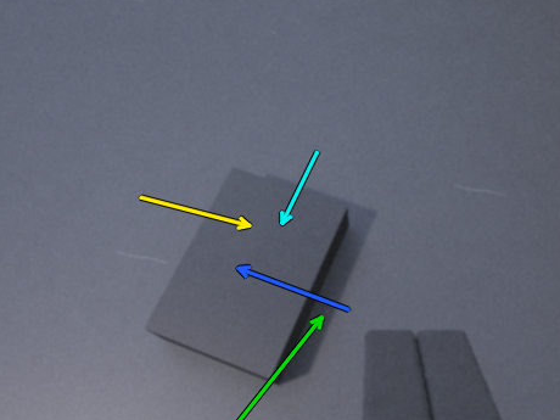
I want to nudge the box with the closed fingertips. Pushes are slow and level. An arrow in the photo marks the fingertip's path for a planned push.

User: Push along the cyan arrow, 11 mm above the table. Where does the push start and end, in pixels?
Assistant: From (317, 152) to (282, 223)

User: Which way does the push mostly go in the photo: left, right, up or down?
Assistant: down

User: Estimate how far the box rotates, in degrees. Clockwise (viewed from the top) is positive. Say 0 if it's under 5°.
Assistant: 0
